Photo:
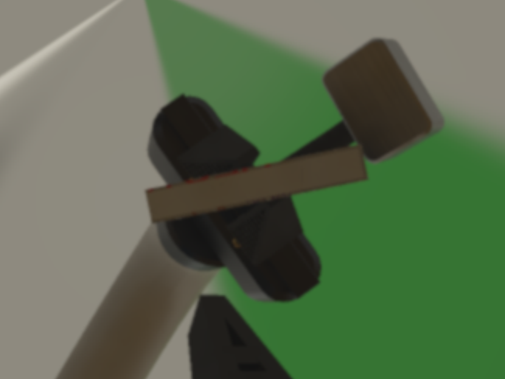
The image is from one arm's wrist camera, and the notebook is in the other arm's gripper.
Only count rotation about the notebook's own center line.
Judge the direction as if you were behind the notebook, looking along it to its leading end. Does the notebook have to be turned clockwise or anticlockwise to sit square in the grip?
clockwise
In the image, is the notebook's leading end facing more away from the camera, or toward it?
toward
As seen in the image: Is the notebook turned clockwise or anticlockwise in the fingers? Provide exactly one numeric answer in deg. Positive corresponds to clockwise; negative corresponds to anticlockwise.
+24.0
